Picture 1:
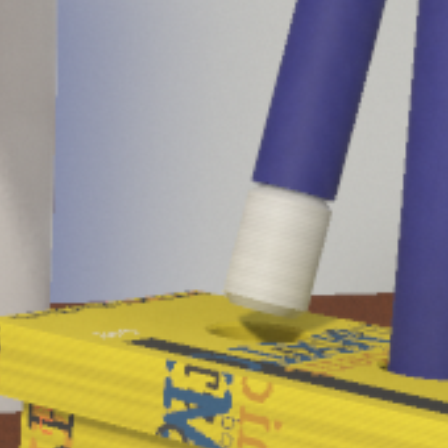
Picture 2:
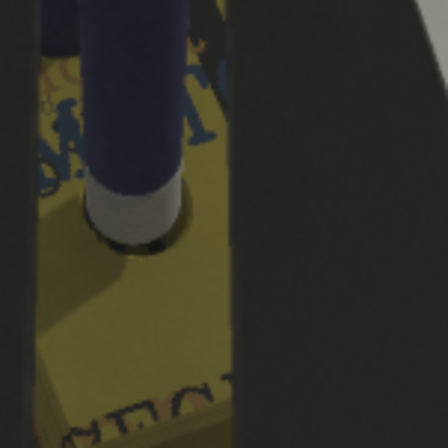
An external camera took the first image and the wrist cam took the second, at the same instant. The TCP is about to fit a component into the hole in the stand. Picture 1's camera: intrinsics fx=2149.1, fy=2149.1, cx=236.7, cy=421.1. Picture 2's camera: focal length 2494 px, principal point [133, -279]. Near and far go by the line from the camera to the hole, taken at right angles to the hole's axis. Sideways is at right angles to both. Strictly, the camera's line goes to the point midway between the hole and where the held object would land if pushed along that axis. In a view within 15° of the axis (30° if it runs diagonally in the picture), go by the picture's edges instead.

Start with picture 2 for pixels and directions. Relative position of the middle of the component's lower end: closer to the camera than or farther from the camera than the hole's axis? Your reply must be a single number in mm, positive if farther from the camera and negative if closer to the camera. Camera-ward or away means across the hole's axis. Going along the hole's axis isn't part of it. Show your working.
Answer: Picture 2: bottom at [133, 203], hole at [136, 203]
Picture 1: bottom at [262, 311], hole at [259, 332]
Let g be the gap along the axis, d the offset away from picture 2's camera, and s the offset to the right in picture 2
s ≈ -0.2 mm
In picture 2 it looks -0.2 mm out along the axis: 0.46 g + 0.89 d = -0.2
In picture 1 it looks 2.0 mm out along the axis: 0.98 g - 0.18 d - 0.01 s = 2.0
Solving: g = 1.8 mm, d = -1.2 mm
Answer: -1.2

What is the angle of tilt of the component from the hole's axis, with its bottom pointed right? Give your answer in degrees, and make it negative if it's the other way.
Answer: 11

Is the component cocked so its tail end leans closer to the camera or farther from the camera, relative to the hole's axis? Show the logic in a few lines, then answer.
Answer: Bottom at [133, 203]
30 mm back along its center line: [133, 56]
If it were straight, that would be at [220, 48]
The difference has a component of 45.4 px closer to the camera
At about 10.99 px/mm, that's 45.4 / 10.99 = 4.1 mm
Its tail end leans asin(4.1 / 30) = 8° that way, so its bottom points farther from the camera
Answer: closer
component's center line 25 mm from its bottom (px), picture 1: [327, 56]
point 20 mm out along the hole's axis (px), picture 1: [273, 123]
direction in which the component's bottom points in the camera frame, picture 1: [-0.25, 0.97, 0.07]
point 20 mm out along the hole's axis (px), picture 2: [191, 105]
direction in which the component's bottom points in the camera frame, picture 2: [0.00, 0.54, 0.84]
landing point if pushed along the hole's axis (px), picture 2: [128, 212]
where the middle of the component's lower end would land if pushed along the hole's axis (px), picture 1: [261, 330]
